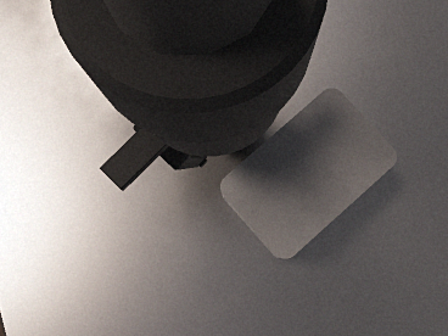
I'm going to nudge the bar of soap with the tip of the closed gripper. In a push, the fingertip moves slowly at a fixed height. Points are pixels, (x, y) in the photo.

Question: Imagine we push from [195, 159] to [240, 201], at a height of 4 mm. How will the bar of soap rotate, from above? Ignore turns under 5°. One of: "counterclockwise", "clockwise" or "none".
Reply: counterclockwise
